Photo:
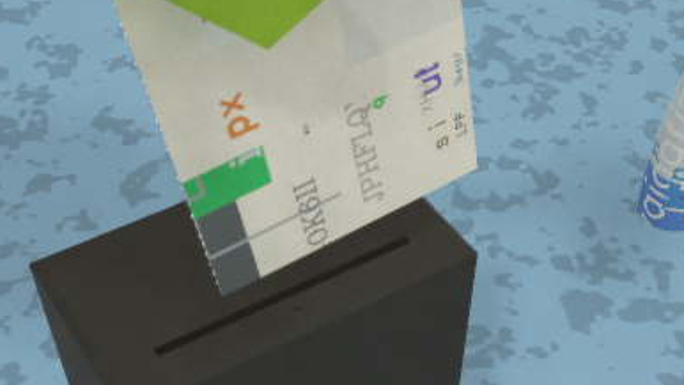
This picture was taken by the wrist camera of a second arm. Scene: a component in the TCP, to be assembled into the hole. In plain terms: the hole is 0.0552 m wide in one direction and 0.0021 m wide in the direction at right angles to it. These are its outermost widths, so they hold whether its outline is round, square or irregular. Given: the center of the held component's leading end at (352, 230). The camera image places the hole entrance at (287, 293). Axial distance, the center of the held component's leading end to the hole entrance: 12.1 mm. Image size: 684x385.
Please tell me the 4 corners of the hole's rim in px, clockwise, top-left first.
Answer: (154, 348), (403, 236), (409, 242), (159, 356)
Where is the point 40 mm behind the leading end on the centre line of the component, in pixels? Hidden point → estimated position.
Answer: (310, 40)
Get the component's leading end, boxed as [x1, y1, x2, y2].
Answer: [228, 169, 471, 293]
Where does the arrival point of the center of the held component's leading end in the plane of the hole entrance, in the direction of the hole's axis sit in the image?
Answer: (352, 275)
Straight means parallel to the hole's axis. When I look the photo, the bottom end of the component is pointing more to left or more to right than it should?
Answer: right
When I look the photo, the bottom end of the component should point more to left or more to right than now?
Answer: left
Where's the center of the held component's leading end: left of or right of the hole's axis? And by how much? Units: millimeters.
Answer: right, 12.5 mm
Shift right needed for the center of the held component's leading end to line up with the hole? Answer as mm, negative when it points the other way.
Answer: -12.5
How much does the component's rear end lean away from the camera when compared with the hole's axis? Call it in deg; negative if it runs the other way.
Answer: +2
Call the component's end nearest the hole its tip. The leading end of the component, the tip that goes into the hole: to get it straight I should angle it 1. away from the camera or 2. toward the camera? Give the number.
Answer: 1
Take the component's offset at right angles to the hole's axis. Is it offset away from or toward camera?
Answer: Away
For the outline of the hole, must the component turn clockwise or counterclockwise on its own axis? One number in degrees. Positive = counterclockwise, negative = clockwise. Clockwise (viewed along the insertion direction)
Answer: +3
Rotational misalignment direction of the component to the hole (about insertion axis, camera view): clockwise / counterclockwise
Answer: clockwise
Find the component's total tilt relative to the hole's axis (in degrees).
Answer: 10°
